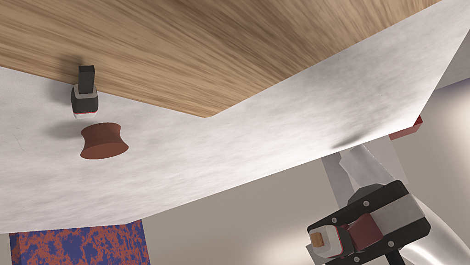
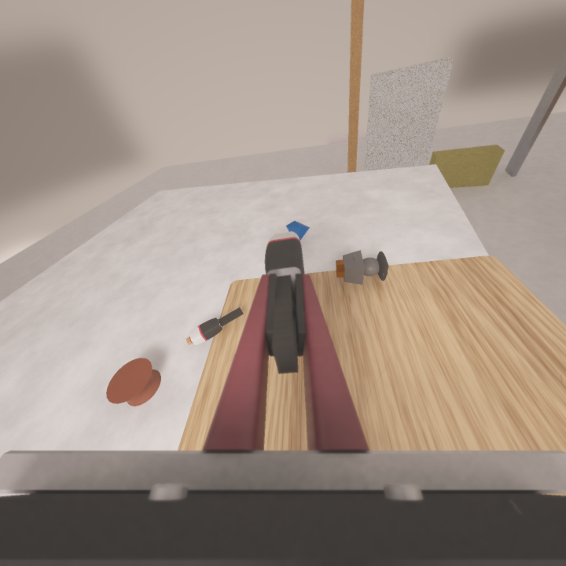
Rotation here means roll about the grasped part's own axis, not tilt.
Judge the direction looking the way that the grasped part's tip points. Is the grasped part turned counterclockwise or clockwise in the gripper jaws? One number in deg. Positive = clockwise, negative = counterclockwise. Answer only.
-8.3

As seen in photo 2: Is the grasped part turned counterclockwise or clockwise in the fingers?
Counterclockwise

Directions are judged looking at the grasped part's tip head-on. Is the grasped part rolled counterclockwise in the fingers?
No
